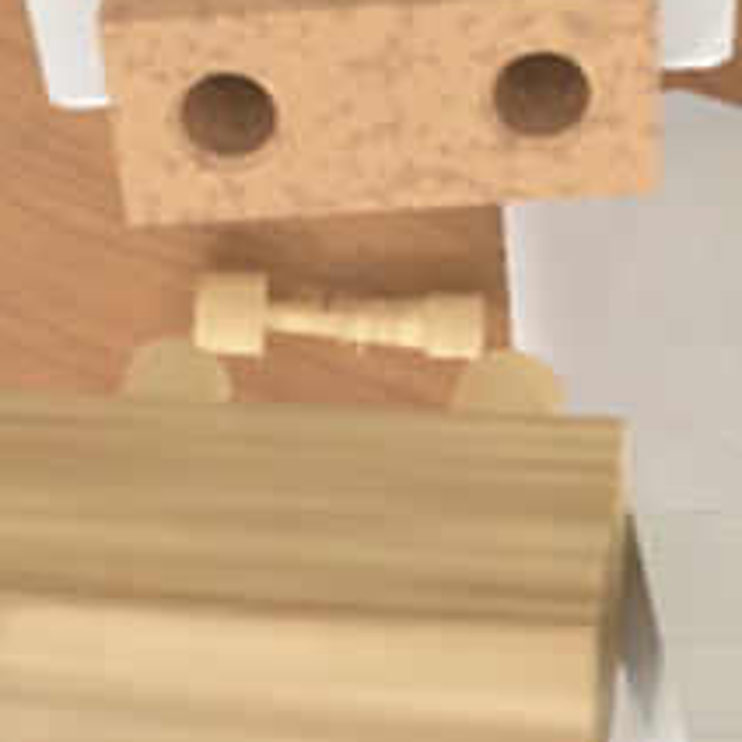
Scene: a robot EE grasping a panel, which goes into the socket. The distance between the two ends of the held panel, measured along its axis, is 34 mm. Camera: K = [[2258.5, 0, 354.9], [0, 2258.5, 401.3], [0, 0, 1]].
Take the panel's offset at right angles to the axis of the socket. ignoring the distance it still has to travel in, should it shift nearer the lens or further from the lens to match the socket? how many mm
nearer the lens, 10.3 mm

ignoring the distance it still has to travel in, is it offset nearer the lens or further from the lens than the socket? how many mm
further from the lens, 10.3 mm

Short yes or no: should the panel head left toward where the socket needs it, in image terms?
No

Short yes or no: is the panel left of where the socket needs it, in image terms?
Yes

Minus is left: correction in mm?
3.2 mm

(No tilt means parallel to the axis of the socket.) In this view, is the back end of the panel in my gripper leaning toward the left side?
Yes

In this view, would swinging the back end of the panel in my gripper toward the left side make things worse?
Yes

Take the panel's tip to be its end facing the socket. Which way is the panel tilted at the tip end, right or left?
Right

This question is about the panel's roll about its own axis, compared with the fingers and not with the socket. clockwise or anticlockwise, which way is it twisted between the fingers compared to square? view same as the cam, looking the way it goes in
anticlockwise

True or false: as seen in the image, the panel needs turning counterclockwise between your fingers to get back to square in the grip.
False
